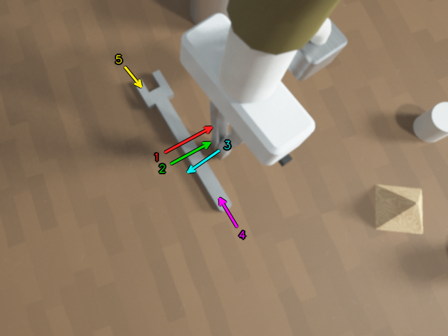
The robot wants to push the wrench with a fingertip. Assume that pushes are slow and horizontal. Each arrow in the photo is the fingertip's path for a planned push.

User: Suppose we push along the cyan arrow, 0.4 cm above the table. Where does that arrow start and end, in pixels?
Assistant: From (218, 150) to (188, 171)

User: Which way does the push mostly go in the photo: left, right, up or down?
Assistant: left

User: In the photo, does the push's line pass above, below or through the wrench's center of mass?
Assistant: Below it

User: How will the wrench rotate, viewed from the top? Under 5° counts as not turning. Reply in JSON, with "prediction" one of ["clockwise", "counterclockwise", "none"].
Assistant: {"prediction": "clockwise"}
